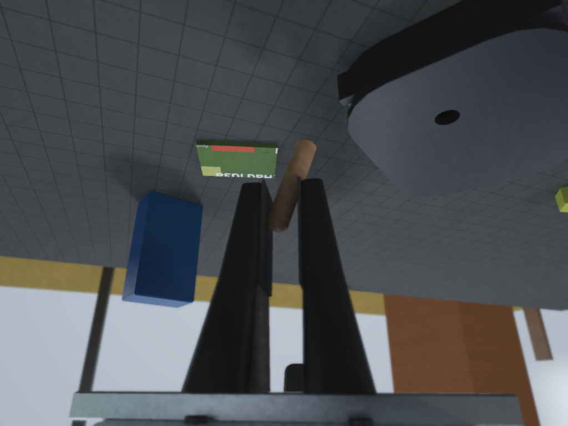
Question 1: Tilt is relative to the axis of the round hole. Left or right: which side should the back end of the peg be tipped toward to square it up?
Right
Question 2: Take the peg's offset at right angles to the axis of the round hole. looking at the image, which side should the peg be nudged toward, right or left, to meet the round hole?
right
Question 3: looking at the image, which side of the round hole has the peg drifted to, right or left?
left
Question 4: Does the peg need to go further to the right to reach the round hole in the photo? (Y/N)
Y
